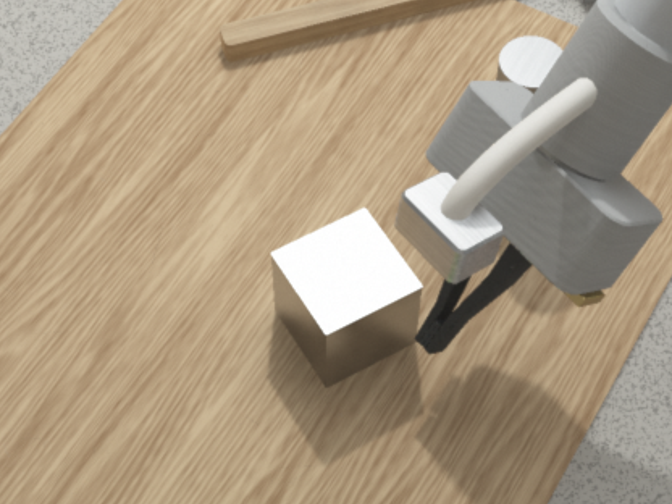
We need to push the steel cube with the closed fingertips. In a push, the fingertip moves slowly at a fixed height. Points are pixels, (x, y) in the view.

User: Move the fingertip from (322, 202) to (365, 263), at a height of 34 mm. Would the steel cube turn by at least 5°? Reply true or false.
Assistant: true
